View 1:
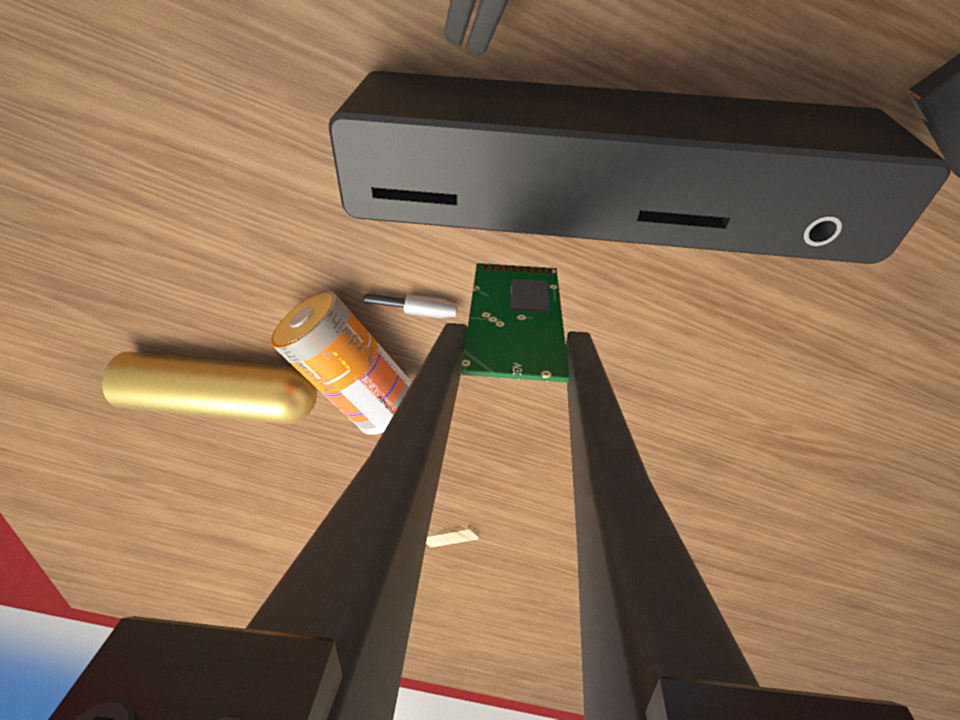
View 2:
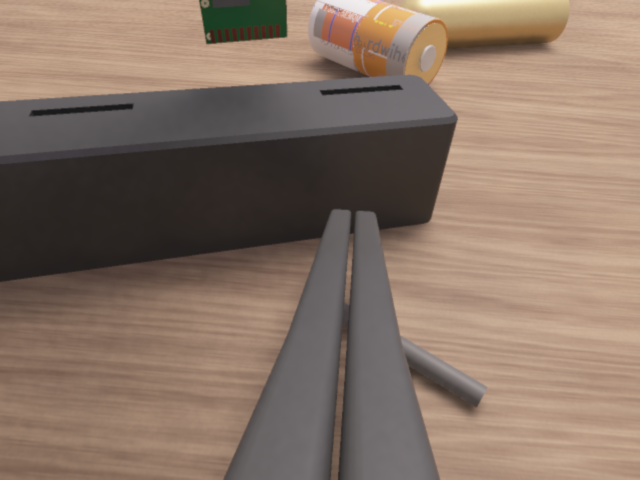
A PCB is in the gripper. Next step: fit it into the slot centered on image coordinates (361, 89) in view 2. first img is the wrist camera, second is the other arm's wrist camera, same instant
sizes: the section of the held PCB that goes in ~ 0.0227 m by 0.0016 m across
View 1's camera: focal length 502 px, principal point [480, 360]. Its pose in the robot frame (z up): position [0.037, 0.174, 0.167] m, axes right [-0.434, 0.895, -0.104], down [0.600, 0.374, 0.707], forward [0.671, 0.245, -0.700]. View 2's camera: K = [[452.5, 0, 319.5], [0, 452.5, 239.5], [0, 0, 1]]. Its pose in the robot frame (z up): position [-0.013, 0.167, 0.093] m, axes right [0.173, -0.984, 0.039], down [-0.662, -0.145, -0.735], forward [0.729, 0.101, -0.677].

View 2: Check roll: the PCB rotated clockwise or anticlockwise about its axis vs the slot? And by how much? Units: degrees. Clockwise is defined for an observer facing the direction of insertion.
Anticlockwise, 0.4°
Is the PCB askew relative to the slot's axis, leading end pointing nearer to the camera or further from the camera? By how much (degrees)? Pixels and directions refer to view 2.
Further, 6.8°
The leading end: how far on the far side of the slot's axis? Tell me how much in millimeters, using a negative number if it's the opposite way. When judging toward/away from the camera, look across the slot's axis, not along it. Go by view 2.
6.2
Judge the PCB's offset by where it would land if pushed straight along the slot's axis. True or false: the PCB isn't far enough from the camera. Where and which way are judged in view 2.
False
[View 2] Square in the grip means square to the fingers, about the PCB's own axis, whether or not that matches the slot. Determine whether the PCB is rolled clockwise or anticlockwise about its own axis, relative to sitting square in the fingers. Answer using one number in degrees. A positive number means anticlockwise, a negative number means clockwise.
-1.5
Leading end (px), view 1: [516, 267]
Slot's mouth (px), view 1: [414, 196]
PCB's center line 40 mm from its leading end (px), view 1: [515, 354]
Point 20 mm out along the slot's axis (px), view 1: [399, 233]
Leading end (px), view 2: [247, 40]
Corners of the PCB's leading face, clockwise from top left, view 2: [205, 42], [286, 35], [287, 37], [206, 44]
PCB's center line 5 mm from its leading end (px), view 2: [245, 21]
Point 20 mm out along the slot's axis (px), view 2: [369, 15]
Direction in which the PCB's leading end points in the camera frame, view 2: [-0.03, 0.65, 0.76]
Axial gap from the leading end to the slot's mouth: 10.8 mm
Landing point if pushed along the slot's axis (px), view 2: [249, 77]
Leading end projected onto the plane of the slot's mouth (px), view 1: [518, 246]
